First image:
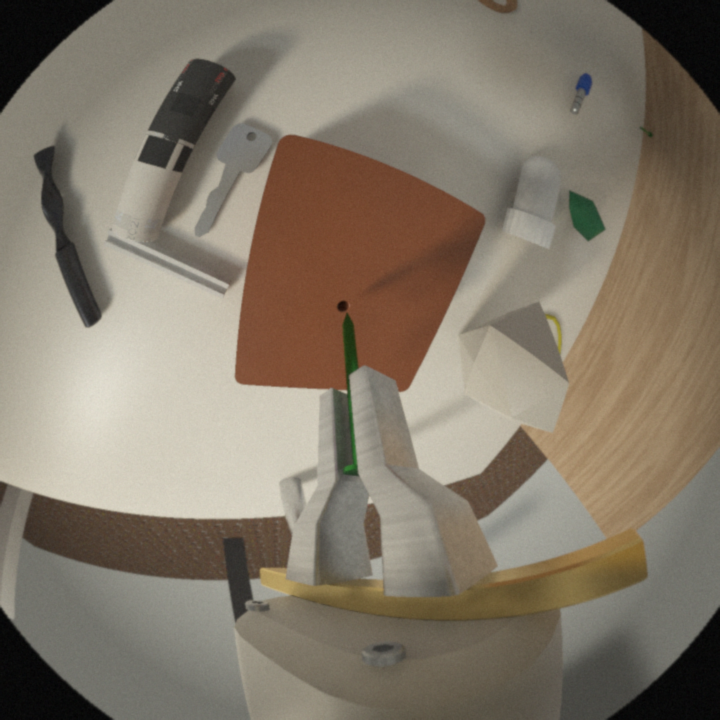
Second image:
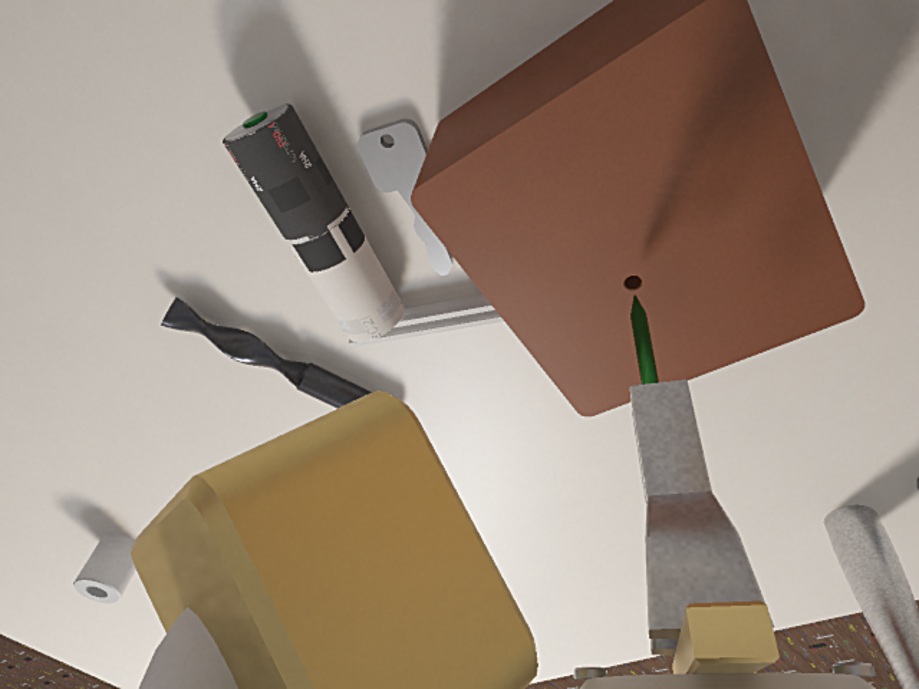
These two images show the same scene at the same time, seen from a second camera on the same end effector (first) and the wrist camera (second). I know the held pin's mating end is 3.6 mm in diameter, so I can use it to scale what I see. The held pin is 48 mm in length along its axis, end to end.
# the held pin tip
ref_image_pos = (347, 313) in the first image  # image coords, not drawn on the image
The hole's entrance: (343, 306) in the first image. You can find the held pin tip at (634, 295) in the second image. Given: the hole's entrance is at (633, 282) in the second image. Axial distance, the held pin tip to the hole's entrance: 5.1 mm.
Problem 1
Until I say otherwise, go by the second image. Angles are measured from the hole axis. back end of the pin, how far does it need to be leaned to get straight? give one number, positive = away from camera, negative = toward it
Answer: -20°
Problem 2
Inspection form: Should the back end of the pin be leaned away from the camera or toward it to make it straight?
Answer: The back end should be leaned 20° toward the camera.
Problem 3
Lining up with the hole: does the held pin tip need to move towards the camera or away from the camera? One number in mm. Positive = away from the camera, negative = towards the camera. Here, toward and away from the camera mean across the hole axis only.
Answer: -0.1
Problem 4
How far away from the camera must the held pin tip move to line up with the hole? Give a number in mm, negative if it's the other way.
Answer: -0.1
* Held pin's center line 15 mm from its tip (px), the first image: (350, 350)
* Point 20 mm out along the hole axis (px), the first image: (362, 337)
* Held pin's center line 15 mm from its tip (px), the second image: (644, 351)
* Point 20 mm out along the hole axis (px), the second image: (643, 335)
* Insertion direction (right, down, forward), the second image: [0.11, -0.63, 0.77]
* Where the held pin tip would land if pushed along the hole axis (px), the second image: (632, 283)
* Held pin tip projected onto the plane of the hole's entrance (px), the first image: (342, 306)
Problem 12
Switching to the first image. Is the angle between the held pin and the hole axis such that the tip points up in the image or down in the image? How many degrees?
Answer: 16 deg up
